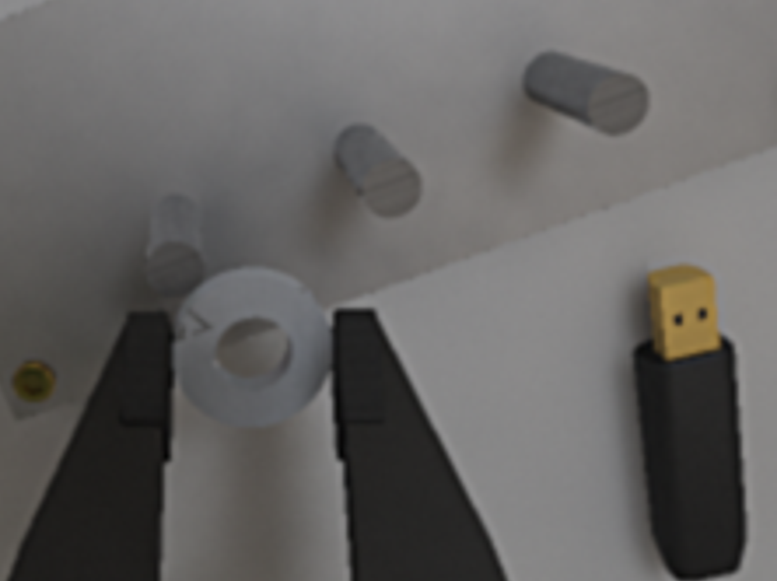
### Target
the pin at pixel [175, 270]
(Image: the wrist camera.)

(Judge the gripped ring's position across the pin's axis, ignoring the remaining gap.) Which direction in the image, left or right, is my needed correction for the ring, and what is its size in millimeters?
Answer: Left, 8 mm
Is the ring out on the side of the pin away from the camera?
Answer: Yes
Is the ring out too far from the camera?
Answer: Yes
